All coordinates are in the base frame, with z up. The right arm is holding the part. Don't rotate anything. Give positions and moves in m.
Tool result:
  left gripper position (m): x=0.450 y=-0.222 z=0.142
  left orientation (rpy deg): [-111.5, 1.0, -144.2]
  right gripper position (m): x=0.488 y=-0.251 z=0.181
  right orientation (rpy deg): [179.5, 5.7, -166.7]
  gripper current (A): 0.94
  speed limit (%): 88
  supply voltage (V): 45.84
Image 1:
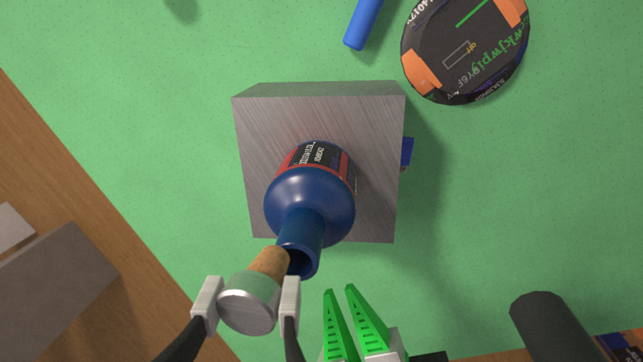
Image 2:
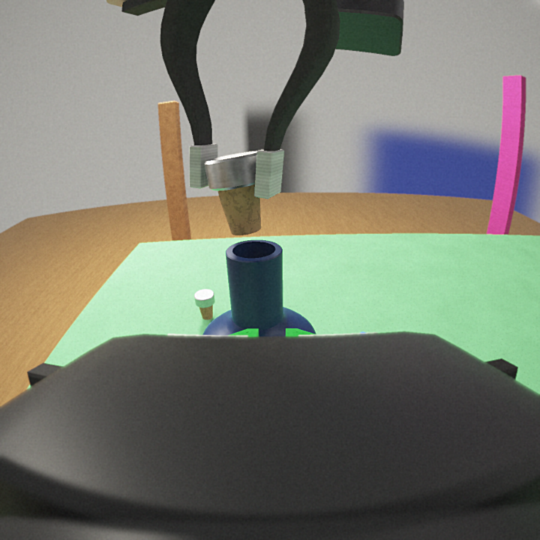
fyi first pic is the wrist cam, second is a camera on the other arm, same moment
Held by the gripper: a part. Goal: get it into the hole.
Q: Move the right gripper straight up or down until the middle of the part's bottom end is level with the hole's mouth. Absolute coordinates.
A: x=0.488 y=-0.251 z=0.176
